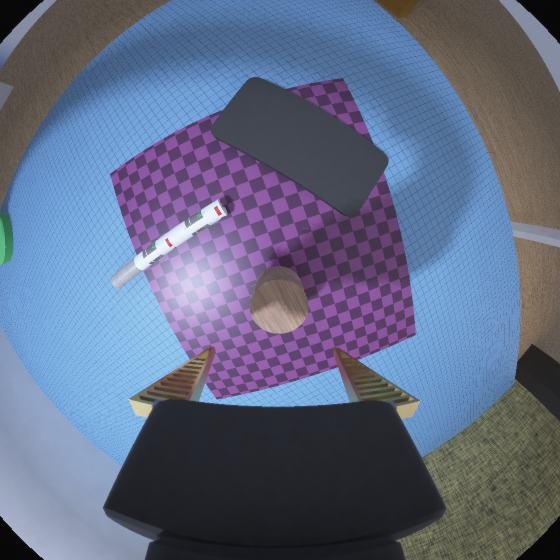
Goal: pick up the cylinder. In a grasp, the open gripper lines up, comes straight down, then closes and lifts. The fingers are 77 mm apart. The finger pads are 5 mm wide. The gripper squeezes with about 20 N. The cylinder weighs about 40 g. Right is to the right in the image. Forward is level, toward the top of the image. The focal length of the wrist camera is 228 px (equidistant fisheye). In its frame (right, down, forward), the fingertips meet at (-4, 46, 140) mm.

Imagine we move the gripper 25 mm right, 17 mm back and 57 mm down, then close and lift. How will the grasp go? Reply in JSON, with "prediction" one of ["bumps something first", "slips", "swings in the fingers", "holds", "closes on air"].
{"prediction": "closes on air"}

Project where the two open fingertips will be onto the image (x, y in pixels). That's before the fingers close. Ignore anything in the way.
(259, 331) and (343, 330)

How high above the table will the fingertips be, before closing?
21 mm

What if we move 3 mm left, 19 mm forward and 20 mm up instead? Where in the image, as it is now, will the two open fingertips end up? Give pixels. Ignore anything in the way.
(196, 339) and (339, 341)

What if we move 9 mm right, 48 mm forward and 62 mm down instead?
(238, 258) and (330, 259)
